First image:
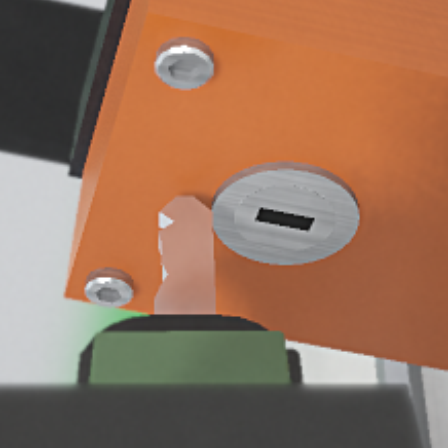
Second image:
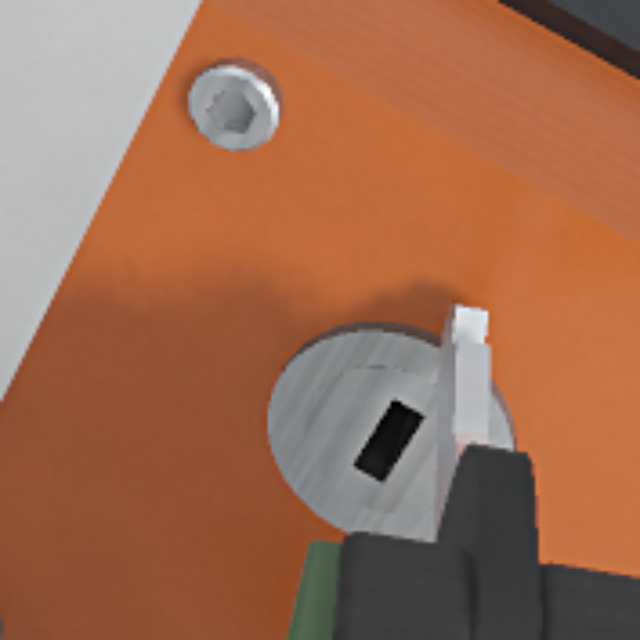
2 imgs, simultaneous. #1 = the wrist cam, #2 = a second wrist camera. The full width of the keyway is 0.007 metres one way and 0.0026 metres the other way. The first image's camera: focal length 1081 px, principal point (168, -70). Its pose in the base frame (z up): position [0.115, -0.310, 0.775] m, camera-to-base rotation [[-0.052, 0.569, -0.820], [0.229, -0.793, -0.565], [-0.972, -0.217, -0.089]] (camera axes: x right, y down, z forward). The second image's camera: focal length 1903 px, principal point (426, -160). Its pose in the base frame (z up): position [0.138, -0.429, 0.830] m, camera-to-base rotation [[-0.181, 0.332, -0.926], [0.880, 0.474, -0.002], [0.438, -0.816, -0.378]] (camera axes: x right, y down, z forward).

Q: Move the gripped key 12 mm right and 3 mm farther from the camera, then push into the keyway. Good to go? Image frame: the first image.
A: Not yet. Swing the gripped key's rear end 3° left and 12° farther from the camera, pivoting on its leading end. Turn it 14° clockwise, as seen from its rear end. Then make that move, and push it straight in.

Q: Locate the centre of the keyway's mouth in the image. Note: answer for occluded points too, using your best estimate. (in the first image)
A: (284, 219)

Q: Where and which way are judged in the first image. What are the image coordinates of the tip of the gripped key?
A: (184, 203)

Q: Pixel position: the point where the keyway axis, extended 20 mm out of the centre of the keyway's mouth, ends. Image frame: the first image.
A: (289, 367)

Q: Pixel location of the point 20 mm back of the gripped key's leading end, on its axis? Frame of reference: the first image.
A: (185, 323)

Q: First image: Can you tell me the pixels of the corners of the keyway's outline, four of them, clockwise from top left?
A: (260, 207), (315, 218), (308, 231), (254, 220)

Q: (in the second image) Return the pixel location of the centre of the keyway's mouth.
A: (388, 441)

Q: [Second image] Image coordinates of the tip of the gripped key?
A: (463, 316)

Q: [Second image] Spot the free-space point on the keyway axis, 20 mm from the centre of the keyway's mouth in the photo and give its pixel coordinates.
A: (316, 634)

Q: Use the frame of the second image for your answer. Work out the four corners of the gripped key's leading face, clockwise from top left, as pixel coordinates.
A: (450, 302), (481, 307), (475, 330), (444, 324)

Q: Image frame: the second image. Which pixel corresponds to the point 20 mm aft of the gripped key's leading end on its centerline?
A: (464, 528)

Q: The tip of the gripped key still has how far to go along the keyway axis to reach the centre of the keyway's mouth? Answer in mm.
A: 0 mm

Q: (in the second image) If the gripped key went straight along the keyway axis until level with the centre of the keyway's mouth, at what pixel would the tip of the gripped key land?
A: (464, 312)

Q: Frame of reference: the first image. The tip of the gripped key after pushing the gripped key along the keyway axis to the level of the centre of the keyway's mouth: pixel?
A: (184, 200)

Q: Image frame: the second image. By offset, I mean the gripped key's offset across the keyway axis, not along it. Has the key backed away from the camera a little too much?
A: No

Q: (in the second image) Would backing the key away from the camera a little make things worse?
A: No
